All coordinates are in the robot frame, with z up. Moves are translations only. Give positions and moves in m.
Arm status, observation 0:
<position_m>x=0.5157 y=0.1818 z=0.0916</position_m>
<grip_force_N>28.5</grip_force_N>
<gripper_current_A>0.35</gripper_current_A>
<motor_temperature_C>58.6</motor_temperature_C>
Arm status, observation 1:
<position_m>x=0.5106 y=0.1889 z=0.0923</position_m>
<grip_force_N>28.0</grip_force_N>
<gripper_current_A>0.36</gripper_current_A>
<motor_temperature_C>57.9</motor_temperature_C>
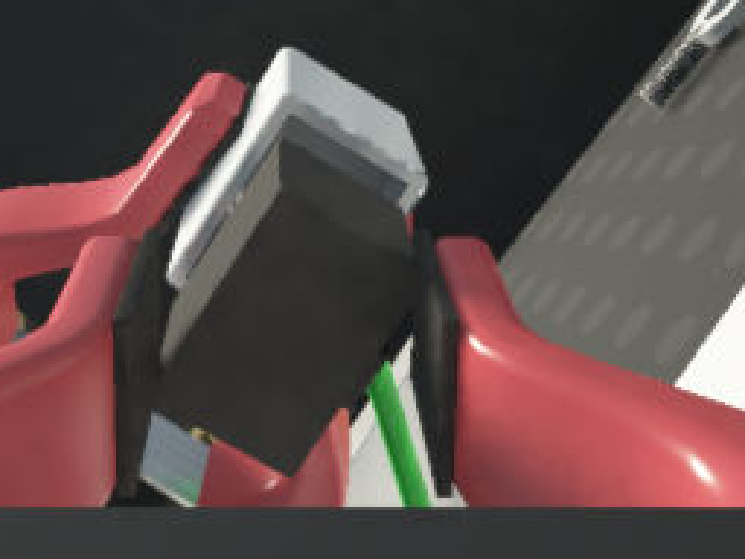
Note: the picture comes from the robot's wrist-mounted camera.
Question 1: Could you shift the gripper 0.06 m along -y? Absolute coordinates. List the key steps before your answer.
Now at x=0.5106 y=0.1889 z=0.0923
Move by x=0.0000 y=-0.0600 z=0.0000
x: 0.5106 + 0.0000 = 0.5106
y: 0.1889 - 0.0600 = 0.1289
z: 0.0923 + 0.0000 = 0.0923
=> x=0.5106 y=0.1289 z=0.0923
